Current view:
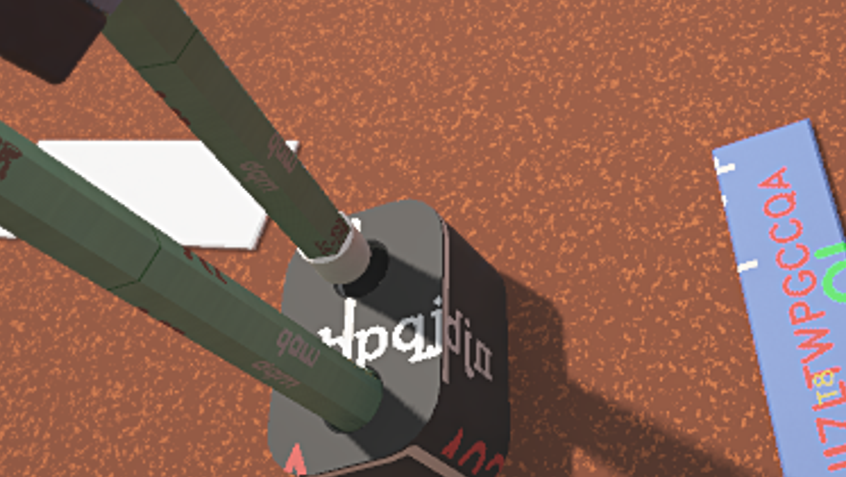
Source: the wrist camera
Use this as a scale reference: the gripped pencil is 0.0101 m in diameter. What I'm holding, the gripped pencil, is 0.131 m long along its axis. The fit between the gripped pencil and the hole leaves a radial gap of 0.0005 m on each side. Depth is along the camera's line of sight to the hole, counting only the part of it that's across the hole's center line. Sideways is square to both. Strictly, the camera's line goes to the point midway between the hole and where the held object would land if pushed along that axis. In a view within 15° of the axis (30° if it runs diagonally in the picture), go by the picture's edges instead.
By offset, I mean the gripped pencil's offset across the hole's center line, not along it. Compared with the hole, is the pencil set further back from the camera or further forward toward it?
Further back

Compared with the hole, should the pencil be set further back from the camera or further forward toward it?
Further forward

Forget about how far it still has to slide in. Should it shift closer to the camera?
Yes

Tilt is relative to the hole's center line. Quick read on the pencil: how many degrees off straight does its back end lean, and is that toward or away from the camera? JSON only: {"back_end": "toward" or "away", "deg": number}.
{"back_end": "toward", "deg": 16}

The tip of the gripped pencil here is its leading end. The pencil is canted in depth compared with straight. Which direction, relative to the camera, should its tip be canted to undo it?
Toward the camera

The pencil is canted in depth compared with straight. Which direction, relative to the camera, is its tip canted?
Away from the camera
